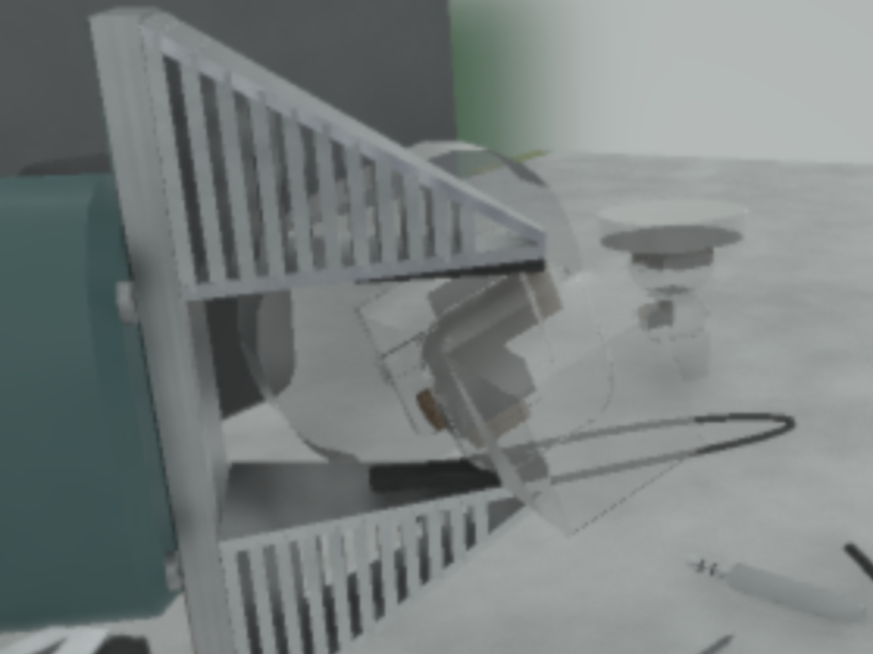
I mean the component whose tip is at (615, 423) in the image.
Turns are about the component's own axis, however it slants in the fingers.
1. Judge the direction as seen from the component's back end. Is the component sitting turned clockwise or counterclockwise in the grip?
Clockwise
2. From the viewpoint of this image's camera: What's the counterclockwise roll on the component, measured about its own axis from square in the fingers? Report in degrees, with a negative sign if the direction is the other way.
21
